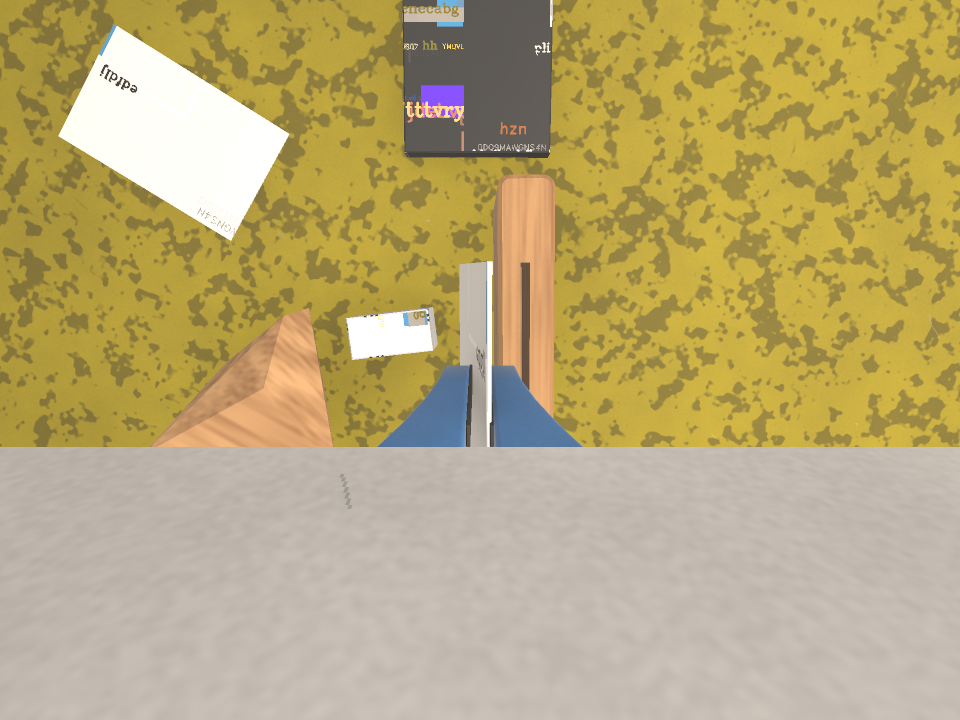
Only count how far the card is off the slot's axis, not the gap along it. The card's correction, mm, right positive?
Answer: 22.0 mm

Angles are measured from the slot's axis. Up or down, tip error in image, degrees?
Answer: Up 2°

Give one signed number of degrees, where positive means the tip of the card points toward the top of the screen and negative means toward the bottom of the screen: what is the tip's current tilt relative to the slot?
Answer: 2

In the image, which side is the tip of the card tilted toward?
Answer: Left
